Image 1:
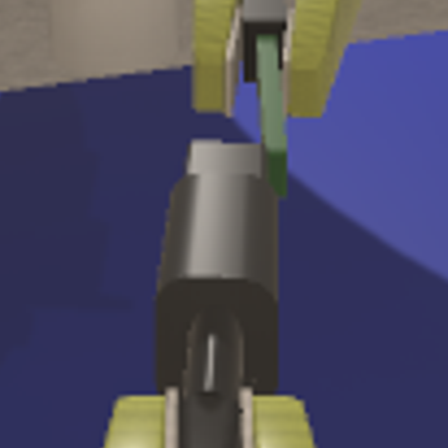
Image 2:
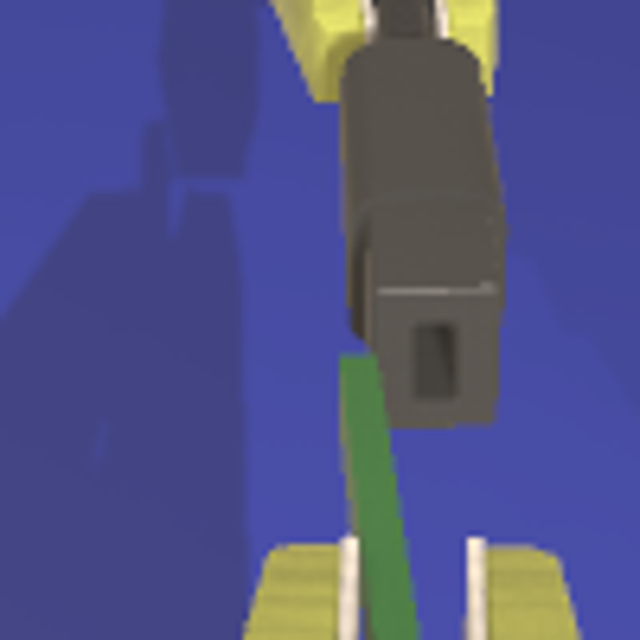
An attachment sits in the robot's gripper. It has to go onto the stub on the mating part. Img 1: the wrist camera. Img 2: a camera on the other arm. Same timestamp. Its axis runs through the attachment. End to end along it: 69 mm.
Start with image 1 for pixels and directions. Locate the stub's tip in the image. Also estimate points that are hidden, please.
(276, 176)
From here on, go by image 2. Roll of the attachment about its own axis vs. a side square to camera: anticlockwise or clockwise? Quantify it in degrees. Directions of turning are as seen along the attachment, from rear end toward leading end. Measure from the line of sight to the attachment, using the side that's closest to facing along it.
anticlockwise, 5°
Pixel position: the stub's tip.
(357, 389)
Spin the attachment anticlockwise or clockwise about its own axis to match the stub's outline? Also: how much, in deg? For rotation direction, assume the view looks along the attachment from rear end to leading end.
0°
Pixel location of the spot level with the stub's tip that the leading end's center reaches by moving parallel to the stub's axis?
(440, 386)
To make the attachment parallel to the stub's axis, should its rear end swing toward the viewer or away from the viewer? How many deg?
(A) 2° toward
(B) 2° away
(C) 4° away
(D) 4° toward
C
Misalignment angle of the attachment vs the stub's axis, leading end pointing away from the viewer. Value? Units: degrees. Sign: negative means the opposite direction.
4
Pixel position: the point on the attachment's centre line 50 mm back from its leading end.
(401, 14)
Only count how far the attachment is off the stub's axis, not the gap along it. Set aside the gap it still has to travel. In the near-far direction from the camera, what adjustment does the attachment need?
Move it nearer the camera.
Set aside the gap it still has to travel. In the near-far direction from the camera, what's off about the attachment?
It's too far from the camera.
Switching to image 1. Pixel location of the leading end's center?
(227, 191)
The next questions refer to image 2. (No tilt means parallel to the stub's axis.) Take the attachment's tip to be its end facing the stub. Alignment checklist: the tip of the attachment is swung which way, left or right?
left
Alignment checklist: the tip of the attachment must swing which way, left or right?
right
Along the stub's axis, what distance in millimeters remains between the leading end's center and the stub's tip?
3.1 mm
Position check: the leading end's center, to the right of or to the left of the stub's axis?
right
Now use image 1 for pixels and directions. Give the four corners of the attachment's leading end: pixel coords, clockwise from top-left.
(187, 140), (267, 142), (266, 241), (188, 239)
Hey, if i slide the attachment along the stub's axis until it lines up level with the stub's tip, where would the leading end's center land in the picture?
(226, 178)
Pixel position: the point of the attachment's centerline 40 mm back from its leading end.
(212, 392)
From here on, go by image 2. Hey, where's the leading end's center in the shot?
(435, 361)
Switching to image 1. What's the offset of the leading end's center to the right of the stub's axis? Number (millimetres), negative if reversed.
-6.5
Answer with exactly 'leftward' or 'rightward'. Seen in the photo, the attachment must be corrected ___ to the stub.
rightward
